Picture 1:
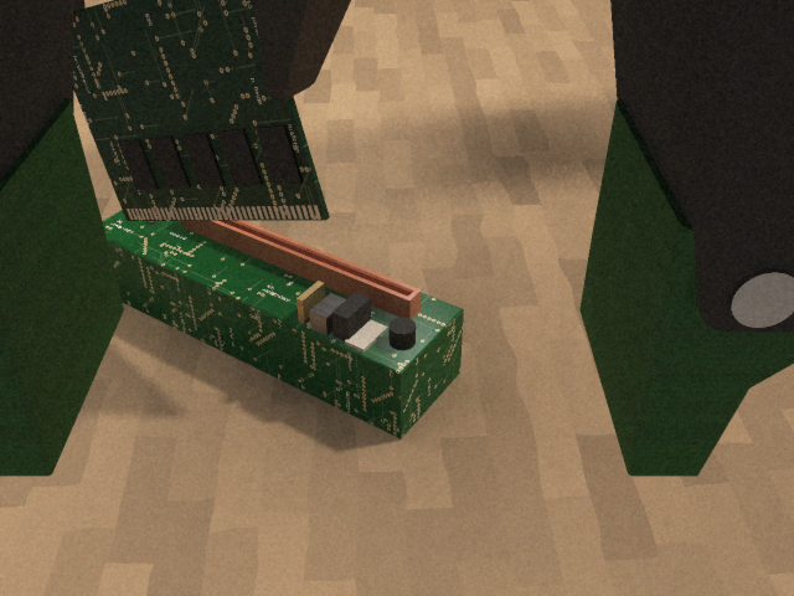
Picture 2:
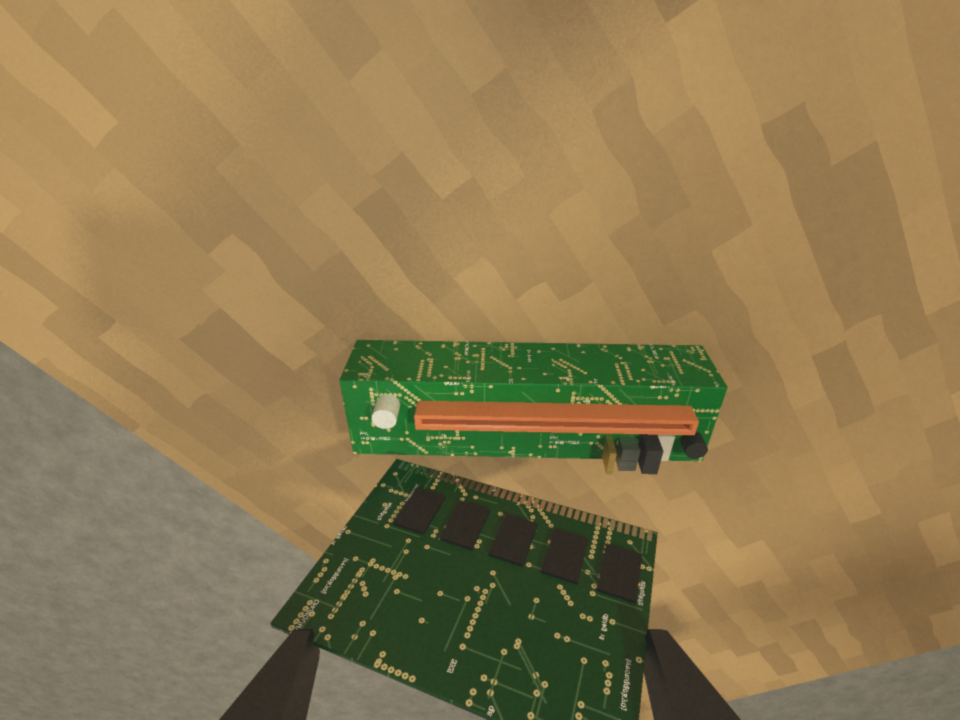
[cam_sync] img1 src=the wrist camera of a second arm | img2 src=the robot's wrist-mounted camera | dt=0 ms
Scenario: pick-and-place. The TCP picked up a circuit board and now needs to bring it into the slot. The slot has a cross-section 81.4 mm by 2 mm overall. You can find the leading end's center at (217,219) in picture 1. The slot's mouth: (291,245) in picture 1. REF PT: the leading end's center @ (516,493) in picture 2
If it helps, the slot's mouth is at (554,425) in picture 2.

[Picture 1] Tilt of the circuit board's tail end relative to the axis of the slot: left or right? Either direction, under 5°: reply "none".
left
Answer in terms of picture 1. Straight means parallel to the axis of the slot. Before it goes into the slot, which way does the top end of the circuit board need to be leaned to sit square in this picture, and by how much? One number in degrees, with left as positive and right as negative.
-11.0°
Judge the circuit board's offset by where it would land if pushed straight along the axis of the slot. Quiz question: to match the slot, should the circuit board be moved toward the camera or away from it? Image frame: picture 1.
Away from it
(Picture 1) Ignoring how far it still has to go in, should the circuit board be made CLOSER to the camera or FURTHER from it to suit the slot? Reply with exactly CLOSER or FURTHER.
FURTHER
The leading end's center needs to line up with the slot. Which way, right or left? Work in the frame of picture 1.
right
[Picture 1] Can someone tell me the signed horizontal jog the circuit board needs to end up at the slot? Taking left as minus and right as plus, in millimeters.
+19.1 mm
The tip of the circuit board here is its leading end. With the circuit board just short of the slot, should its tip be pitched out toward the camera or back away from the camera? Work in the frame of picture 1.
Back away from the camera
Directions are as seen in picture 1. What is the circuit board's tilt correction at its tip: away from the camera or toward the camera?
The tip needs 16.0° away from the camera.
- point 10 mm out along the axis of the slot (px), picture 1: (288,216)
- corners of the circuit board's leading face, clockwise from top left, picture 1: (130,221), (134,218), (324,218), (320,220)
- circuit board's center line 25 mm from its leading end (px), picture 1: (185,131)
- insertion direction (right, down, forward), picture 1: [0.01, 0.79, 0.61]
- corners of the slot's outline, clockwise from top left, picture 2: (425,420), (686,425), (684,430), (426,425)
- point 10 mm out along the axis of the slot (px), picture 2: (558,448)
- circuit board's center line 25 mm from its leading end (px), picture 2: (488,560)
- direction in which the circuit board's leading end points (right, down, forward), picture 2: [0.35, -0.48, 0.80]
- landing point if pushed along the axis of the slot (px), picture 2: (515,461)
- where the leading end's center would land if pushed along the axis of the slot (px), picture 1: (224,259)
